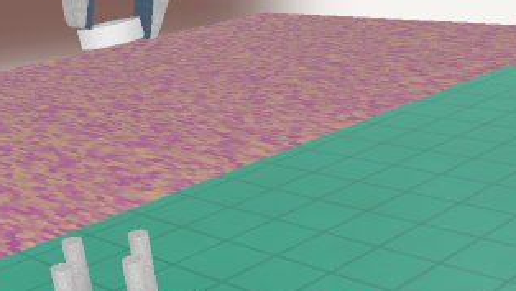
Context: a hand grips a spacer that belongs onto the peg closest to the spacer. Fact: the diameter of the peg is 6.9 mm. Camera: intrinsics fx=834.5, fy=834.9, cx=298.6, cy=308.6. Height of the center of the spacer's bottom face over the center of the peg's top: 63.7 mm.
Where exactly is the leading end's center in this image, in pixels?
(113, 43)

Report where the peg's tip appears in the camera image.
(137, 233)

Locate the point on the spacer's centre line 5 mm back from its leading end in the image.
(109, 27)

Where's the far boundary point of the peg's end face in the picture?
(137, 230)

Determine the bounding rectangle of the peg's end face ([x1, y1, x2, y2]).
[127, 229, 147, 237]

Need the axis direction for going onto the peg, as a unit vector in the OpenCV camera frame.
[0.08, 0.89, 0.45]

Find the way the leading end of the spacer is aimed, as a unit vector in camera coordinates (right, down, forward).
[0.18, 0.89, 0.41]

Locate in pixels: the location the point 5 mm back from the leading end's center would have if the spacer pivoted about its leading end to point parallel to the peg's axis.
(110, 26)

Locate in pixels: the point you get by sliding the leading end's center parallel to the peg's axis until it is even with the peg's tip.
(145, 229)

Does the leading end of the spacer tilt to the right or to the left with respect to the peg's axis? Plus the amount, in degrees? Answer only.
right, 5 degrees

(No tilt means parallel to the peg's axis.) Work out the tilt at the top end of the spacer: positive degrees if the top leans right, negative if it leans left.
-5°

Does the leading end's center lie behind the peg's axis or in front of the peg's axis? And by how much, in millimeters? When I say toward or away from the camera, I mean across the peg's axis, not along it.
behind, 3.0 mm

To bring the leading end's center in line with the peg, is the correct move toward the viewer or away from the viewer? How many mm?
toward, 3.0 mm

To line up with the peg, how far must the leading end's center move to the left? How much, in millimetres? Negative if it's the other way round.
3.0

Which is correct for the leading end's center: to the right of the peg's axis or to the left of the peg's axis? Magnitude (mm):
right, 3.0 mm

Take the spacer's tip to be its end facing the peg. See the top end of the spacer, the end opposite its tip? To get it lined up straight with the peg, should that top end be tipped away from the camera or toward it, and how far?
Toward the camera, 4 degrees.

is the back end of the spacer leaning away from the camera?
yes
